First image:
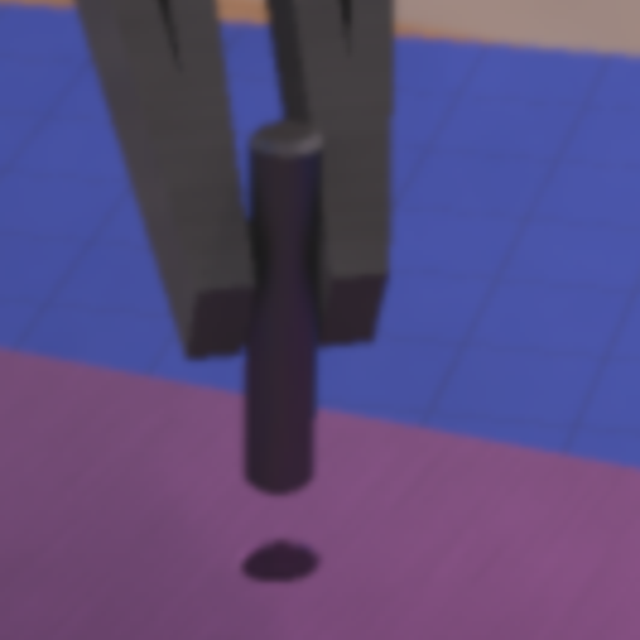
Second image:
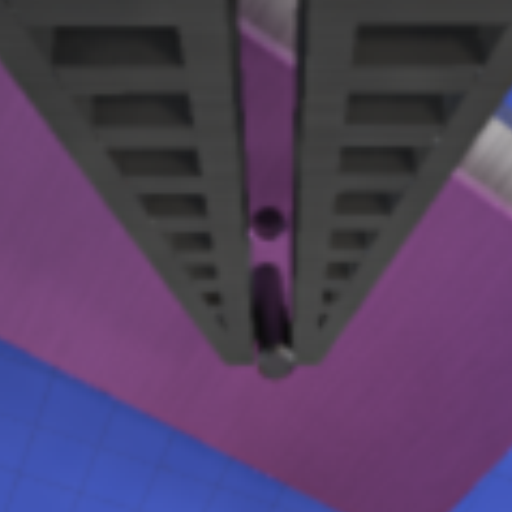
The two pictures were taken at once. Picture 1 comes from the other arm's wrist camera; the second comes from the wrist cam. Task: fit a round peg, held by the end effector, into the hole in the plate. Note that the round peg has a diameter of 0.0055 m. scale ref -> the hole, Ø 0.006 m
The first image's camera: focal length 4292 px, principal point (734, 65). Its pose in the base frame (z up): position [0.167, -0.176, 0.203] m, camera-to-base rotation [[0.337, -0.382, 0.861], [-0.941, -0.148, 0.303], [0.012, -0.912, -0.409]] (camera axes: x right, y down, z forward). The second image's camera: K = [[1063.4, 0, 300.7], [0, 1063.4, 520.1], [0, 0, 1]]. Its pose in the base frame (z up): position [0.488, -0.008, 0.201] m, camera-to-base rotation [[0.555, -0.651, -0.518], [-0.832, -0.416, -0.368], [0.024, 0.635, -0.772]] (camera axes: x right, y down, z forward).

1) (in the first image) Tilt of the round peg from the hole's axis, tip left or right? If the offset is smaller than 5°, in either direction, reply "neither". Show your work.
Tip at (278, 482)
20 mm back along its center line: (283, 241)
If it were straight, that would be at (269, 244)
The difference has a component of 13.8 px right
At about 13.7 px/mm, that's 13.8 / 13.7 = 1.0 mm
Its tail end leans asin(1.0 / 20) = 3° that way, so its tip points left
Answer: neither
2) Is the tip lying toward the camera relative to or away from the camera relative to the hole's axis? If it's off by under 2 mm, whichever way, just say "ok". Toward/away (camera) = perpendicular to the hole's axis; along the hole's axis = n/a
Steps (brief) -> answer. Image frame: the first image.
The first image: tip at (278, 482), hole at (279, 561)
The second image: tip at (266, 276), hole at (268, 225)
Let g be the gap along the axis, d the offset away from the first image's camera, and s the offset to the right in the first image
s ≈ 0.2 mm
In the first image it looks 5.9 mm out along the axis: 0.86 g + 0.51 d = 5.9
In the second image it looks 8.0 mm out along the axis: 0.41 g - 0.91 d + 0.1 s = 8.0
Solving: g = 9.5 mm, d = -4.5 mm
Answer: Toward
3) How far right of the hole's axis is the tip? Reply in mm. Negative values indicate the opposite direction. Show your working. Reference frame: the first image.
Tip at (278, 482), hole at (279, 561)
Gap along the axis ≈ 9.5 mm
Pushed straight in, it lands at (282, 591)
Its miss has a component of 2.0 px right
Scale that way ≈ 13.13 px/mm
Offset = 2.0 / 13.13 = 0.2 mm
Answer: 0.2
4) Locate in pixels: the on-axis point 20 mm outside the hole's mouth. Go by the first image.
(270, 331)
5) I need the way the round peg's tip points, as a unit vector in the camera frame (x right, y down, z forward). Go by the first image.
[-0.06, 0.92, 0.38]
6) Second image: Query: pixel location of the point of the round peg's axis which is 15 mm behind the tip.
(271, 319)
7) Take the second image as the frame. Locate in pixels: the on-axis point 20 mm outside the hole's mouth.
(268, 280)
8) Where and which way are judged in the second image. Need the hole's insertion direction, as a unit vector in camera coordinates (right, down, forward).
[-0.02, -0.64, 0.77]
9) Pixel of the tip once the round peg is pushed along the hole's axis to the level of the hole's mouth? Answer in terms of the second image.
(266, 250)
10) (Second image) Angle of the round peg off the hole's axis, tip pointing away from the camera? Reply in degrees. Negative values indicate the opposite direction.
1
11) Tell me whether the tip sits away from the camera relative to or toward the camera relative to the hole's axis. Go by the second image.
Away
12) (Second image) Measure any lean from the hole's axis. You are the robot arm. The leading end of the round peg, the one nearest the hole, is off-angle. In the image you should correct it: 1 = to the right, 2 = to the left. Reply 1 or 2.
1
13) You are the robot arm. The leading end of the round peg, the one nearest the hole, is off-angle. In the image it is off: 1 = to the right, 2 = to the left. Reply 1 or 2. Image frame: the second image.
2
